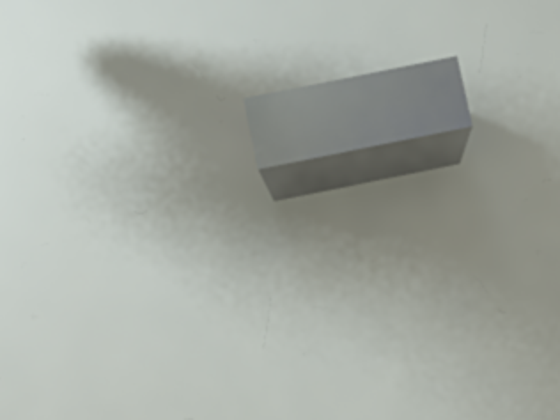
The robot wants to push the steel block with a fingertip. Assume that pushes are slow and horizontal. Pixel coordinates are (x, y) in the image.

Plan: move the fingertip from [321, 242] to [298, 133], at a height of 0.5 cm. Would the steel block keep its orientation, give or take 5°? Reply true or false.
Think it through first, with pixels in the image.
In the image, it goes mostly up.
The center of mass is at [359, 133]. Projected to the push's height, it's at [360, 146].
The push's line passes left of the center of mass.
Pushing up, left of the center of mass, turns it clockwise.
Answer: false
